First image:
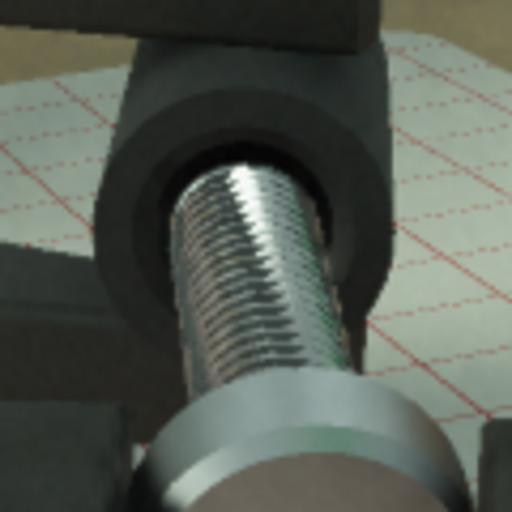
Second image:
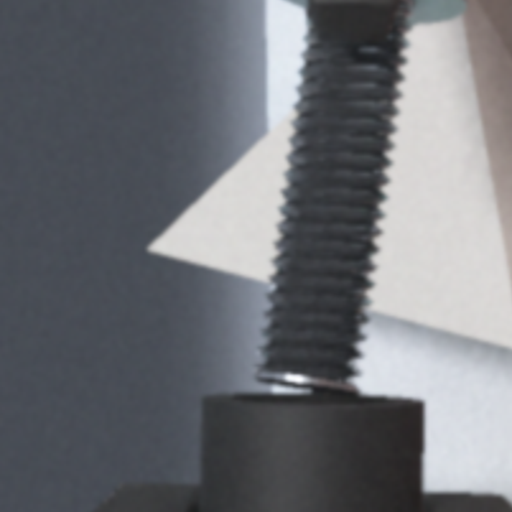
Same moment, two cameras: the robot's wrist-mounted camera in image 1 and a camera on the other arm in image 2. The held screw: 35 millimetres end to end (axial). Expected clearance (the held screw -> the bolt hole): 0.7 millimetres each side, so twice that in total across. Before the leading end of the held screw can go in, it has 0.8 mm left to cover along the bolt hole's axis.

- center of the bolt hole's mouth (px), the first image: [243, 233]
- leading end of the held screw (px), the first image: [243, 228]
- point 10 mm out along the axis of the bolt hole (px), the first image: [236, 298]
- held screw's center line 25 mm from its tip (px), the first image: [288, 472]
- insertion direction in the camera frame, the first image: [0.01, -0.27, 0.96]
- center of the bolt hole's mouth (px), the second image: [313, 399]
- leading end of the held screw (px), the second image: [306, 388]
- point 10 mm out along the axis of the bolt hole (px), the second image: [316, 258]
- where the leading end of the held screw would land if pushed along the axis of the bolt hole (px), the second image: [306, 398]
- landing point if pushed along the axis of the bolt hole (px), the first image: [243, 224]

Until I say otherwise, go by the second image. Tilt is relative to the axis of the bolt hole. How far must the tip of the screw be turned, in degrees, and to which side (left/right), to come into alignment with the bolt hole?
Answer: 7.2 degrees, right

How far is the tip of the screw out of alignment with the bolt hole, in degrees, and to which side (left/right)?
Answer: 7.2 degrees, left

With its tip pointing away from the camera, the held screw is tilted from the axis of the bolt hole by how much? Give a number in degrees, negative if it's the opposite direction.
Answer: -6.9

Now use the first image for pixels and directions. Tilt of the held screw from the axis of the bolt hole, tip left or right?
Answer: left

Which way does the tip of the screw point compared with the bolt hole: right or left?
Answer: Left
